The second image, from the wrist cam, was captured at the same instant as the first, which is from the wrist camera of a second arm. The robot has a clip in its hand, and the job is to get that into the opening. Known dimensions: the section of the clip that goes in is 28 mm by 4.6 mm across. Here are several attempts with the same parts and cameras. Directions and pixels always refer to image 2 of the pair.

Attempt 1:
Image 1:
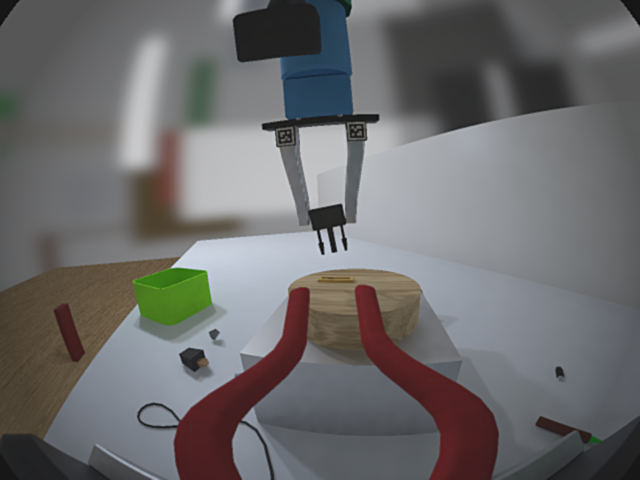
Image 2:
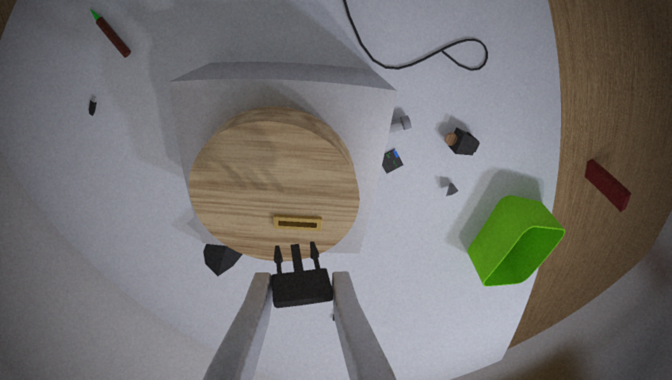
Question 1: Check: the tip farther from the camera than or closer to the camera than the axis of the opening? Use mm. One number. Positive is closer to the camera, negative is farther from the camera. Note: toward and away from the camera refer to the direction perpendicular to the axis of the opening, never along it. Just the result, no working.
7

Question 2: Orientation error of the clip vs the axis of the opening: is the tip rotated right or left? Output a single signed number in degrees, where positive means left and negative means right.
9

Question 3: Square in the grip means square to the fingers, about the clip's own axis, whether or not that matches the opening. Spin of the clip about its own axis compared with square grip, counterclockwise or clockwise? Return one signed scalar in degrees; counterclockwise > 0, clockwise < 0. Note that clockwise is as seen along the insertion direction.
0

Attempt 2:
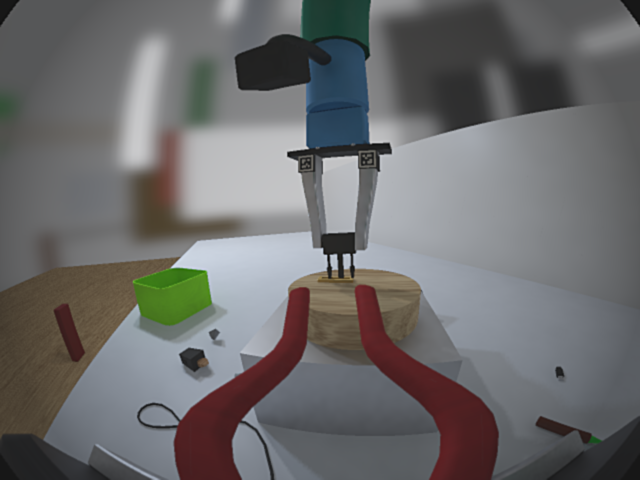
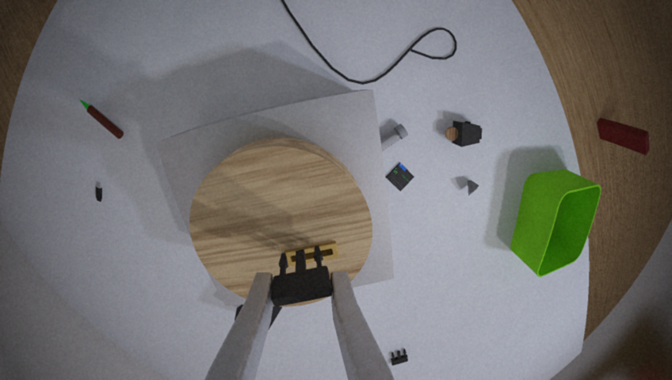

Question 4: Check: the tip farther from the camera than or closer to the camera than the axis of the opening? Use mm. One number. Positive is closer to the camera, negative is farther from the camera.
4

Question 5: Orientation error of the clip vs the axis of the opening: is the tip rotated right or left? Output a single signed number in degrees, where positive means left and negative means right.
2

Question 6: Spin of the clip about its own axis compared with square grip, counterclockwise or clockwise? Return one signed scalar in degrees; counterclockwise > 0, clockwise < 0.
12

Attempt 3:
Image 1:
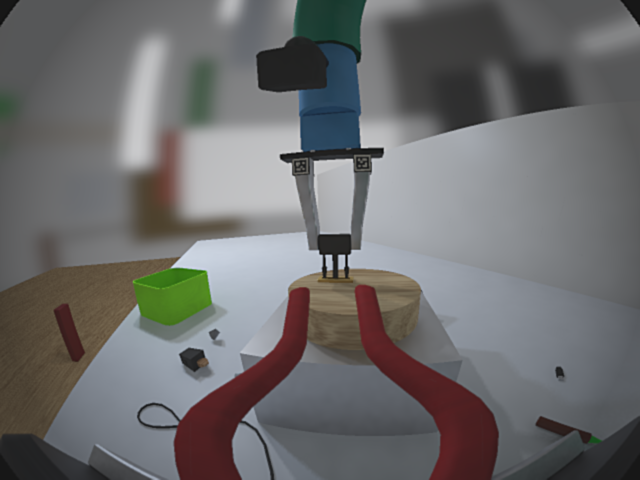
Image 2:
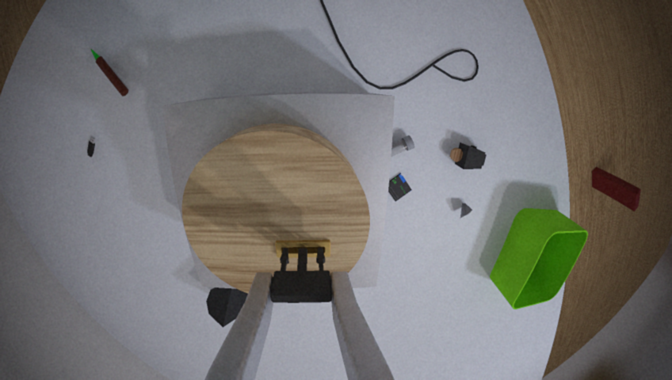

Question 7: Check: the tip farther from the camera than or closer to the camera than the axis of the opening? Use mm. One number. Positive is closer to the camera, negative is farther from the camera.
0

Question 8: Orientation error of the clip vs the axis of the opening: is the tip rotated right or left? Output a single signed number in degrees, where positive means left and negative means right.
0

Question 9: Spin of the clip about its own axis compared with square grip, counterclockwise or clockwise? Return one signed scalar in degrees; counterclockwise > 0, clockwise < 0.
0

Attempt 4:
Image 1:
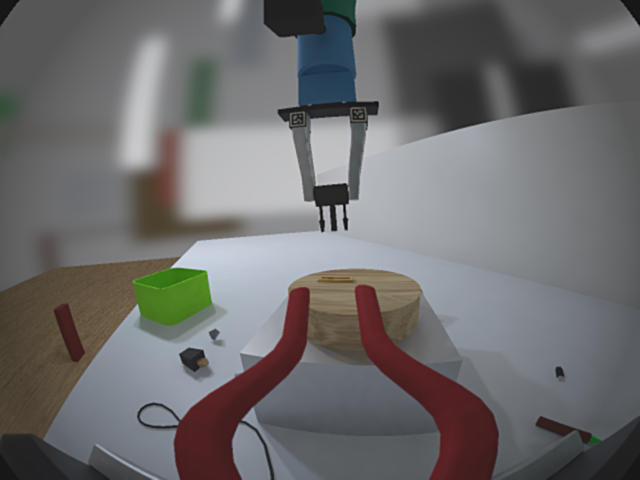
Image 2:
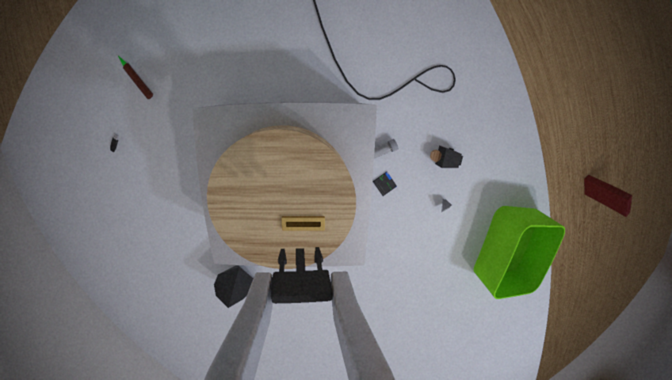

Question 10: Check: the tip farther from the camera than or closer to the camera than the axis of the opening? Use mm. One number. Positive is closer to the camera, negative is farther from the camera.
5

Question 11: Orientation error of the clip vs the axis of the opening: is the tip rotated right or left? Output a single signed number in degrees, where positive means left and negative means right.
3

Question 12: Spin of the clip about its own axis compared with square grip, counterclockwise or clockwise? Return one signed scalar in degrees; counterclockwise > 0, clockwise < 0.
0
